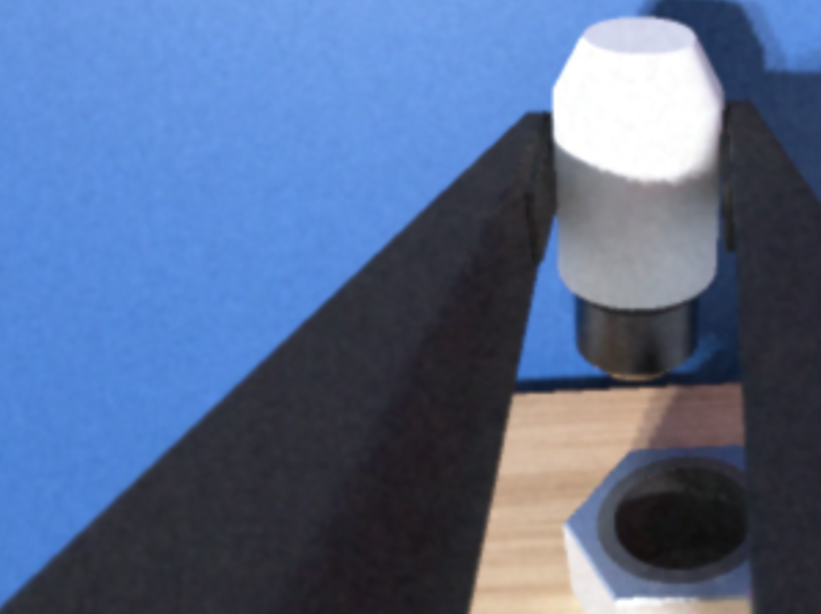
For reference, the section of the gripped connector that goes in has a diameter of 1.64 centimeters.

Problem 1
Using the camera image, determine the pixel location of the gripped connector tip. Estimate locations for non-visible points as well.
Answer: (636, 353)
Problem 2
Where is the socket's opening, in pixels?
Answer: (683, 516)
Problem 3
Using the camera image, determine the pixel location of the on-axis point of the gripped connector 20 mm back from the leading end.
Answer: (637, 224)
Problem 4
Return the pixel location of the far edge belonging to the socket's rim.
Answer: (678, 468)
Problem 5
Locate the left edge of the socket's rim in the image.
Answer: (613, 524)
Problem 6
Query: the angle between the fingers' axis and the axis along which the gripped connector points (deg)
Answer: 88
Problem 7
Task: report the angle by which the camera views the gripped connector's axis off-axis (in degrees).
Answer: 54
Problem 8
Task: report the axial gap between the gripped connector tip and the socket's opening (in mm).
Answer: 9.7
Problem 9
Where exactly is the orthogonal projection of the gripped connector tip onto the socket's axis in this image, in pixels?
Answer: (678, 454)
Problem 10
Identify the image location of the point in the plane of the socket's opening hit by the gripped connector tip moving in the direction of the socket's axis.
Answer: (642, 410)
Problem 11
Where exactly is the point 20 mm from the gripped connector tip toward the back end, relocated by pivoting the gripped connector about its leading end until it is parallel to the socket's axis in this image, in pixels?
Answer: (623, 224)
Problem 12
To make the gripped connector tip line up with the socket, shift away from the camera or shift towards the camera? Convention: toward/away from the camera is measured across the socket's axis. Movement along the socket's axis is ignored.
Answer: Towards
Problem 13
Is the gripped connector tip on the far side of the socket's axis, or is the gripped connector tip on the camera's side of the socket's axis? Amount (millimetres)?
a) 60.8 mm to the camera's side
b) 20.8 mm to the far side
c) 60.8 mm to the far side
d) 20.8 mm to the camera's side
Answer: b
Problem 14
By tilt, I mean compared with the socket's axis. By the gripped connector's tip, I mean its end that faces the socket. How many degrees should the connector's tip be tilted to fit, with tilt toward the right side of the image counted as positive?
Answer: 5°
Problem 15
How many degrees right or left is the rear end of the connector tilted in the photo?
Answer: 5° right.
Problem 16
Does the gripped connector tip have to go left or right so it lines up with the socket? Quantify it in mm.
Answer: 4.0 mm right
